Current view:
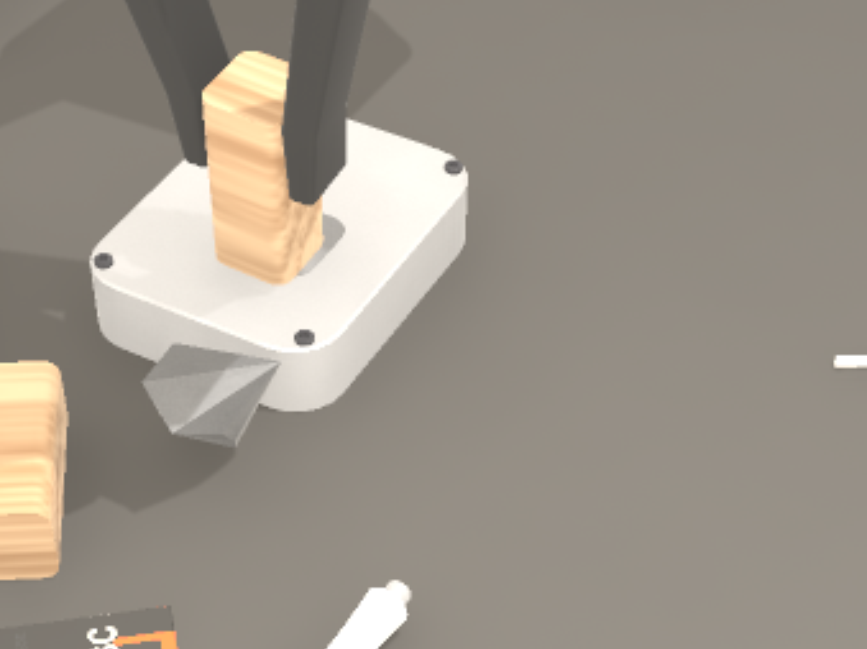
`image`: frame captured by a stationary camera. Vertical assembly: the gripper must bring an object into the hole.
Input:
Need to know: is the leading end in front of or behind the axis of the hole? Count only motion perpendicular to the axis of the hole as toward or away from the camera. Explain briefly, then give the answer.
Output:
Leading end at (269, 248), hole at (283, 236)
Gap along the axis ≈ 0.9 mm
Pushed straight in, it lands at (269, 251)
Its miss has a component of 14.0 px toward the viewer
Scale that way ≈ 2.9 px/mm
Offset = 14.0 / 2.9 = 4.8 mm
So: in front
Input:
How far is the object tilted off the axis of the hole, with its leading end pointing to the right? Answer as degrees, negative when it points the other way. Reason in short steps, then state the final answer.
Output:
Leading end at (269, 248)
30 mm back along its center line: (263, 139)
If it were straight, that would be at (263, 132)
The difference has a component of 0.1 px to the left
At about 4.85 px/mm, that's 0.1 / 4.85 = 0.0 mm
Its tail end leans asin(0.0 / 30) = 0° that way
So: 0
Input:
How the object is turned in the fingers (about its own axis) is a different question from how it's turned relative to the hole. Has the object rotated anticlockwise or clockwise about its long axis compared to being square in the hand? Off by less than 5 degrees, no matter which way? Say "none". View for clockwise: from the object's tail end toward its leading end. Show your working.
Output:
Across its leading end, its midline runs from (232, 233) to (306, 263)
Square in the fingers, that would run from (232, 233) to (306, 263)
So it's rolled about 0°
So: none
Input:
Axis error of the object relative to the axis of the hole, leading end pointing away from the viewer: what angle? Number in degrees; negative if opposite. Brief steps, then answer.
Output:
Leading end at (269, 248)
30 mm back along its center line: (263, 139)
If it were straight, that would be at (263, 132)
The difference has a component of 5.8 px toward the viewer
At about 2.92 px/mm, that's 5.8 / 2.92 = 2.0 mm
Its tail end leans asin(2.0 / 30) = 4° that way, so its leading end points away from the viewer
So: 4
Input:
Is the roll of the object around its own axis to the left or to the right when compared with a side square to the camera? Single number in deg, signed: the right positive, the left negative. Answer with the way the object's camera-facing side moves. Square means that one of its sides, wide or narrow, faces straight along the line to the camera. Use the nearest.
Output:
-34
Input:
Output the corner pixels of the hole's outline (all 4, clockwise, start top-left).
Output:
(266, 193), (353, 224), (301, 282), (211, 249)
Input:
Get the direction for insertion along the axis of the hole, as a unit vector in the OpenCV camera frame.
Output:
[0.00, 0.64, 0.77]
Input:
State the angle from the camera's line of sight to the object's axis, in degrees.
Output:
47 degrees
